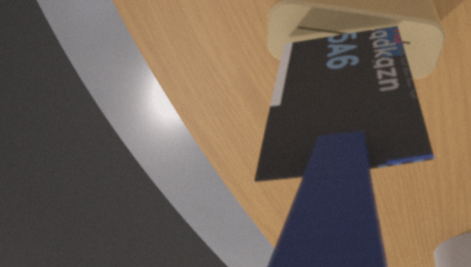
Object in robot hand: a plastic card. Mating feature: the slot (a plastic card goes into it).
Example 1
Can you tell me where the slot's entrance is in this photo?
(354, 35)
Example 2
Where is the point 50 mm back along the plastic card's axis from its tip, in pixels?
(341, 98)
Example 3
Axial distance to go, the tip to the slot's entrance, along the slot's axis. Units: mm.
2.0 mm
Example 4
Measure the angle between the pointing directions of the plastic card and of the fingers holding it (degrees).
3.3°
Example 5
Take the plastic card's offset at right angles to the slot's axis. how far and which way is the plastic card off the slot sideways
6.7 mm left
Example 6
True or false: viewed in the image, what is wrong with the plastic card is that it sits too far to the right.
False
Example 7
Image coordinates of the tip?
(340, 35)
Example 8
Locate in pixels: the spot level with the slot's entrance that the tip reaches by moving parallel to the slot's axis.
(340, 32)
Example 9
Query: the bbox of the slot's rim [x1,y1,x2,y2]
[299, 26, 409, 44]
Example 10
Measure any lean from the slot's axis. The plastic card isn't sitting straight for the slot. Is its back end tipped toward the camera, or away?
Toward
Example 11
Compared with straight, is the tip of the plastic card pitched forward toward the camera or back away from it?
The tip is pitched back away from the camera.
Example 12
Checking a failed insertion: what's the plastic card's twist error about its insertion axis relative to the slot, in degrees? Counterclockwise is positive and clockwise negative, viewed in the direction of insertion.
18.6°
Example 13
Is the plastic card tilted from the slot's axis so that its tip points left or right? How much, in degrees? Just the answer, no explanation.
Left, 1.3°
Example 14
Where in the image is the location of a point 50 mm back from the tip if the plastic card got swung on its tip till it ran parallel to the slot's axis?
(338, 104)
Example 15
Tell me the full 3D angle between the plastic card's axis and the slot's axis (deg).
3.3°
